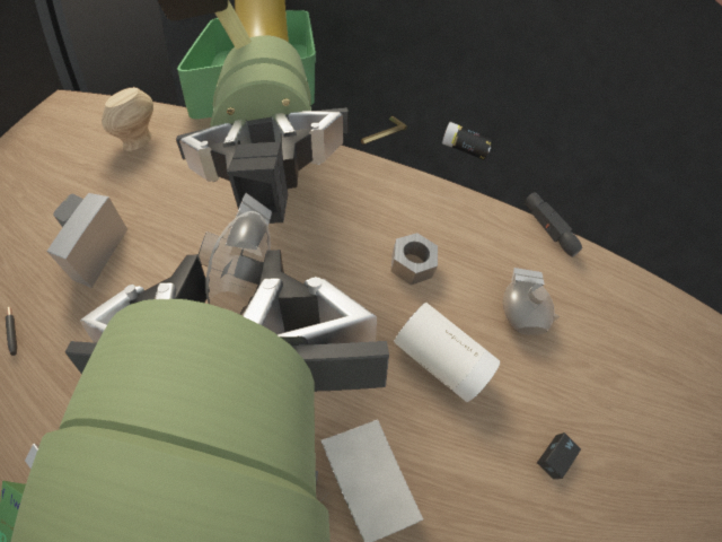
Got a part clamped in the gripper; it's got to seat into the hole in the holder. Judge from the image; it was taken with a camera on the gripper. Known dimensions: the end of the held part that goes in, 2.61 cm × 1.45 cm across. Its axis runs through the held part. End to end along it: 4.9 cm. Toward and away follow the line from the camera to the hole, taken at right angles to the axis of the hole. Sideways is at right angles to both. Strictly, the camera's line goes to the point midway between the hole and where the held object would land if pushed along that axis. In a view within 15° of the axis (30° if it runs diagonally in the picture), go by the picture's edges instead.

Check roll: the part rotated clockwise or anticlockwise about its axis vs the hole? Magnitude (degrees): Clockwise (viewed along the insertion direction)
29° clockwise

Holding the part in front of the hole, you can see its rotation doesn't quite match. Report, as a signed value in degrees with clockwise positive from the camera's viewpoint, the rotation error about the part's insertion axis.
+29 degrees

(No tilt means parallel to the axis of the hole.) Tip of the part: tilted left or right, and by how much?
Right by 3°

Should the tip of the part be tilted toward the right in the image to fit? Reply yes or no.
no

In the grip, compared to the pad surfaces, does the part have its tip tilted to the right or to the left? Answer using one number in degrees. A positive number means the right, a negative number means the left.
+5

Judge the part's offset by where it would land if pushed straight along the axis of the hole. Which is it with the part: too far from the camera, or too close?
Too far from the camera, 3 mm.
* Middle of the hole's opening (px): (256, 199)
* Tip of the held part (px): (252, 216)
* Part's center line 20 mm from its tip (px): (242, 248)
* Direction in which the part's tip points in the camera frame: [0.01, -0.80, 0.60]
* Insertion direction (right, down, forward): [-0.05, -0.80, 0.60]
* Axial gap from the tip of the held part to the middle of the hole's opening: 9 mm
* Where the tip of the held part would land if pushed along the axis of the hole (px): (255, 202)
